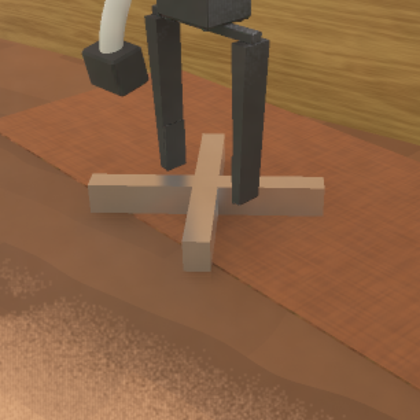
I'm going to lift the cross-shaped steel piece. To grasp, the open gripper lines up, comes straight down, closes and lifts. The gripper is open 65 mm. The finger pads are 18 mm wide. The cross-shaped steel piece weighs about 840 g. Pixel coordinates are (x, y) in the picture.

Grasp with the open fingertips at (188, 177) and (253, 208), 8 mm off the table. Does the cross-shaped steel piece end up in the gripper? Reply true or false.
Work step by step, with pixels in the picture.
Way in: a finger hits the cross-shaped steel piece at (264, 188).
Answer: false
